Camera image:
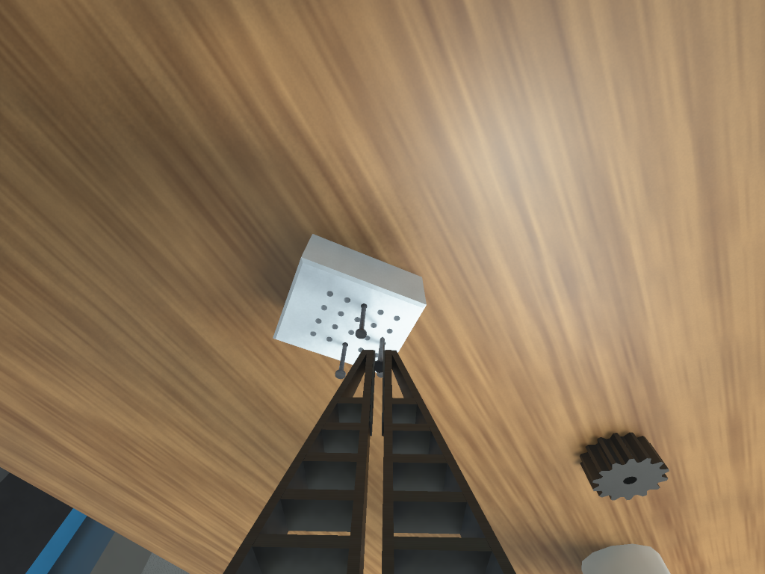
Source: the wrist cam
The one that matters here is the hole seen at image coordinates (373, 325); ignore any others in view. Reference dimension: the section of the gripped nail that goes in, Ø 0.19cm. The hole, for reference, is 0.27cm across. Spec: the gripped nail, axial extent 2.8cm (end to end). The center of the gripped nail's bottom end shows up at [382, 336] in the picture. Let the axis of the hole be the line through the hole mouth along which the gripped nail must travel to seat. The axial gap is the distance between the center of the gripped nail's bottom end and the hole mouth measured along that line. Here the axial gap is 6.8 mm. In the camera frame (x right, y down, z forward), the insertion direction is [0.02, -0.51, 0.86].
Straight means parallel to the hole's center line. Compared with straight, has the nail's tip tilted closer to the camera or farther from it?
Farther from the camera.
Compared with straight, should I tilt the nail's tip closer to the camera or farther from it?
Closer to the camera.
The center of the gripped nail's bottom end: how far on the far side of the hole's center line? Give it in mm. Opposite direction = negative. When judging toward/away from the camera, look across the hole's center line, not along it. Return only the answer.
0.6
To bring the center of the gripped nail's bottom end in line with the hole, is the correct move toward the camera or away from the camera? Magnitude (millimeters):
0.6 mm toward
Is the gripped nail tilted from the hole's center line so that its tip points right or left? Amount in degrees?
2° right
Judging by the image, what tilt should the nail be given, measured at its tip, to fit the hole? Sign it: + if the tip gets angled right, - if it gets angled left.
-2°
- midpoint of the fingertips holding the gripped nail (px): [379, 356]
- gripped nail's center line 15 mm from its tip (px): [381, 351]
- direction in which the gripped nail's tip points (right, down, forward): [0.04, -0.22, 0.97]
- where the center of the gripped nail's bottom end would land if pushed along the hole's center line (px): [382, 327]
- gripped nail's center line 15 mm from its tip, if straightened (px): [382, 362]
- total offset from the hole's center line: 4.0 mm
